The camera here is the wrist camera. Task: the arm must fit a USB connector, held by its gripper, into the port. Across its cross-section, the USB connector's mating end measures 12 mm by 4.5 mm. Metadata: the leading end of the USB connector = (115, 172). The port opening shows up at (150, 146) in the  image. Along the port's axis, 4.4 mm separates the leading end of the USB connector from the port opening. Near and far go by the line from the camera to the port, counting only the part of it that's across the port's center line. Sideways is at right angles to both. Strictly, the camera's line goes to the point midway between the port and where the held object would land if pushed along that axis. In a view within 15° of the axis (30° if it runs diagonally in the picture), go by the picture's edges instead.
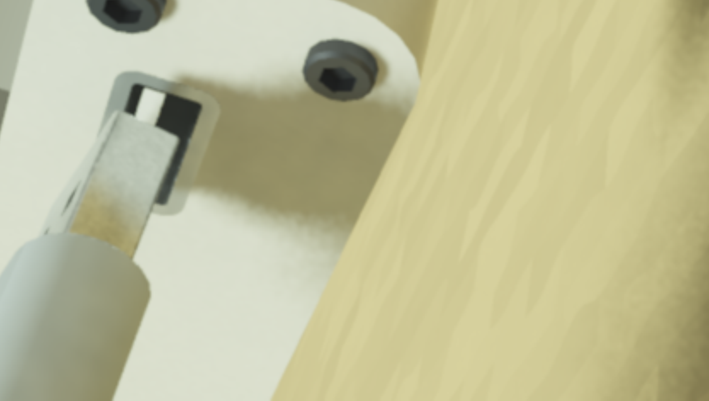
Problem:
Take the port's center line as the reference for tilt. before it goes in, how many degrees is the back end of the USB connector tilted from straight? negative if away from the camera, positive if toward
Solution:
+3°
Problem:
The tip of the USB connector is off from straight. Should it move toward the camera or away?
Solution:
toward
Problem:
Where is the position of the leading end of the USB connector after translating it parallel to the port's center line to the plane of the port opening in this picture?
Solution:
(132, 123)
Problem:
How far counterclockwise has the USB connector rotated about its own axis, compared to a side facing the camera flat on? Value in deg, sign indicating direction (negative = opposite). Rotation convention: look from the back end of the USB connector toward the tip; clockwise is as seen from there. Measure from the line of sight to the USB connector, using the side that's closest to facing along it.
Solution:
-8
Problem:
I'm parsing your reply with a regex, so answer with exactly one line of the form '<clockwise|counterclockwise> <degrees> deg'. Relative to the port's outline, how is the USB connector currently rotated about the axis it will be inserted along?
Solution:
clockwise 11 deg
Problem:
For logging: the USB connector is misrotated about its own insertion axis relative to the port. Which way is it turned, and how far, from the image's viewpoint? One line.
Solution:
clockwise 11 degrees
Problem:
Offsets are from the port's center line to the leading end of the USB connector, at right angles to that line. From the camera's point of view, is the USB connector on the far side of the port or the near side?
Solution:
The near side
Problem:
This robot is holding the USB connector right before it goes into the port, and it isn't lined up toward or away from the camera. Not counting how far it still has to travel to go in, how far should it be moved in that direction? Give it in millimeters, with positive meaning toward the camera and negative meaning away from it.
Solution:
-1.8 mm
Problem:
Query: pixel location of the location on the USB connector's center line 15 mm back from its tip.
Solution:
(40, 350)
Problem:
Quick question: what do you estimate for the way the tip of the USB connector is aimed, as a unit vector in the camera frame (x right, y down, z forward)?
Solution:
[0.06, -0.66, 0.75]
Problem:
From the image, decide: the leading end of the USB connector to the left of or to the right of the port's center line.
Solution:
Left
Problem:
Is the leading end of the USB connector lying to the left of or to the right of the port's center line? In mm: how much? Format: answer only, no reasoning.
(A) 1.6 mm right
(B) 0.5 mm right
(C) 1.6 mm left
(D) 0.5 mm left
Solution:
C
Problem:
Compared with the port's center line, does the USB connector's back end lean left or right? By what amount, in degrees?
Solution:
Left, 2 degrees
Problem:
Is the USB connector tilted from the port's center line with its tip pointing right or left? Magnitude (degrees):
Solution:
Right, 2 degrees
